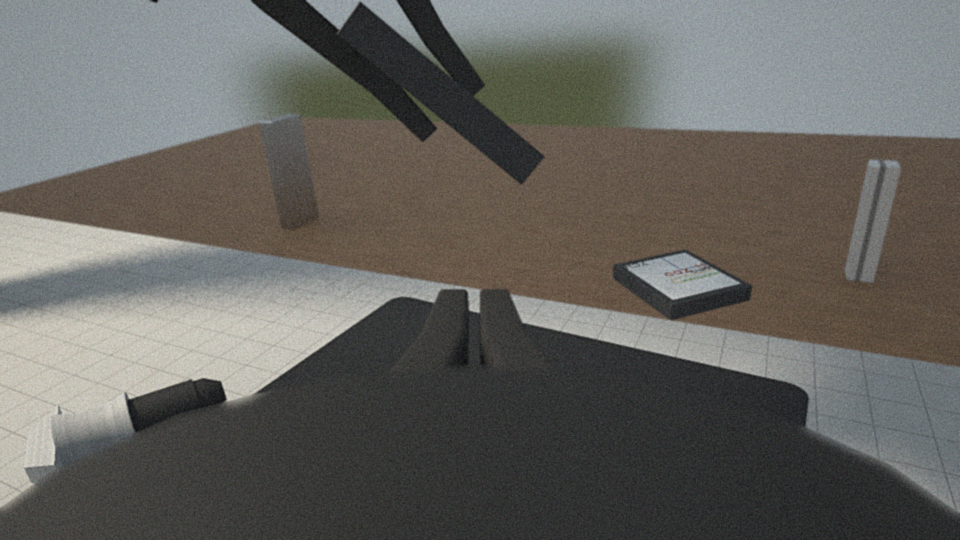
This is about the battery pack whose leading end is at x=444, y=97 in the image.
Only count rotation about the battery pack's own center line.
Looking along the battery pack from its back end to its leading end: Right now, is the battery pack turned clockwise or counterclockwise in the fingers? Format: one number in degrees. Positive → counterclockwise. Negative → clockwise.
-10

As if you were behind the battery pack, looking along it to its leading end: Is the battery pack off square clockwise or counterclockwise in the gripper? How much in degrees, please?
clockwise, 10 degrees
